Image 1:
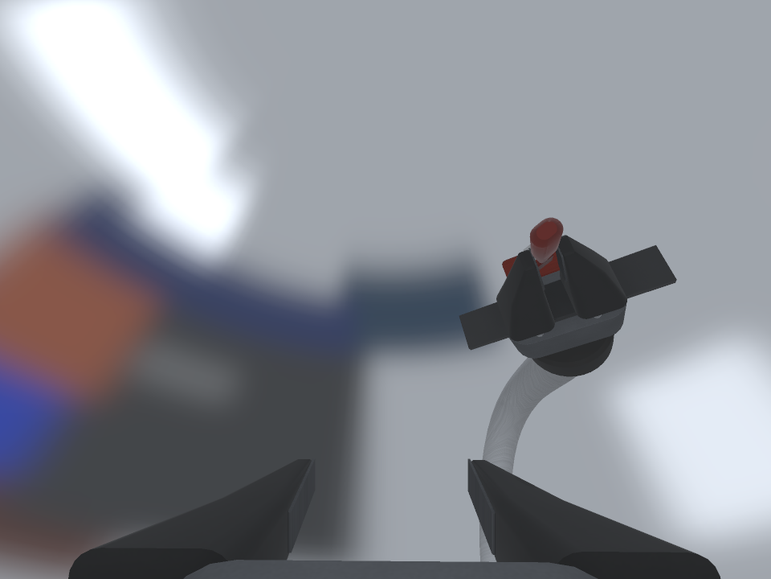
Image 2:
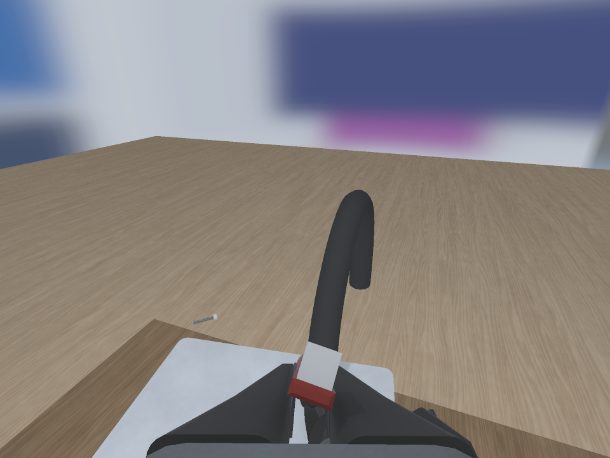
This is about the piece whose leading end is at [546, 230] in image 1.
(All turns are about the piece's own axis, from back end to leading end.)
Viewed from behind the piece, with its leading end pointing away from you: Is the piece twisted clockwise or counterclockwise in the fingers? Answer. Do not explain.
clockwise
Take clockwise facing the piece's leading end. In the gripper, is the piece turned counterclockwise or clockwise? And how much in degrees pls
18° counterclockwise
